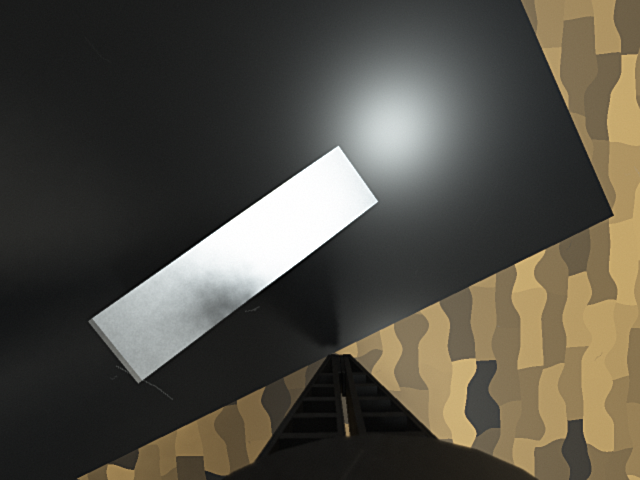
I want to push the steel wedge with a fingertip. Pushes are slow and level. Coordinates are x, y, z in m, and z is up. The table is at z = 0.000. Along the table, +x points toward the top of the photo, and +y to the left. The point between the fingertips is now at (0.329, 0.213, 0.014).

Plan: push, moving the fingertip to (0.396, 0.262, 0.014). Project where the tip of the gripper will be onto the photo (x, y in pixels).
(224, 211)

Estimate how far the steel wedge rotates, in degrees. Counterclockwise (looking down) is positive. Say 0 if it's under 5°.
42

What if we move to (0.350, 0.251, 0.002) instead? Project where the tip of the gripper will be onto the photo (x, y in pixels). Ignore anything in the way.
(258, 310)
